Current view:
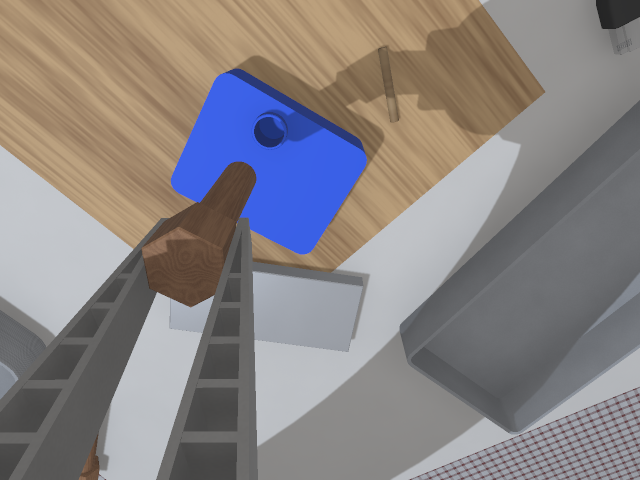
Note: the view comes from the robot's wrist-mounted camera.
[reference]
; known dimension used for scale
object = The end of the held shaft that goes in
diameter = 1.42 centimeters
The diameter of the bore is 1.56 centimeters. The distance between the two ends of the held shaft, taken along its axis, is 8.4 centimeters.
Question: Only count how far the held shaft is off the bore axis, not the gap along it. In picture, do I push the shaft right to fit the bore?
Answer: Yes

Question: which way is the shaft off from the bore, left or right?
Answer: left

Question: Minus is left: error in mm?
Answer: -8 mm

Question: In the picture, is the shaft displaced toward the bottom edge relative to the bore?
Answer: Yes

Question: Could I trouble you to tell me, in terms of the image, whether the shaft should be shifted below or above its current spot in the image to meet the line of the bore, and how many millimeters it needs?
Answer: Above, 10 mm

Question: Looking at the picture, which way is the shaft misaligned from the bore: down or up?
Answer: Down
